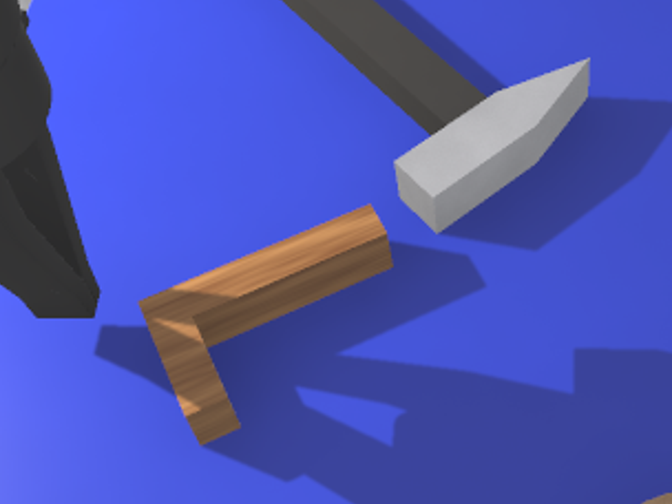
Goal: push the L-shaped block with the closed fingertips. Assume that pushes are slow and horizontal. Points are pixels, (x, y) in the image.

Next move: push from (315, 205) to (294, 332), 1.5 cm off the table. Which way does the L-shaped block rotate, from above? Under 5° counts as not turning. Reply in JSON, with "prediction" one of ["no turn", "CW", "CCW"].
{"prediction": "CW"}
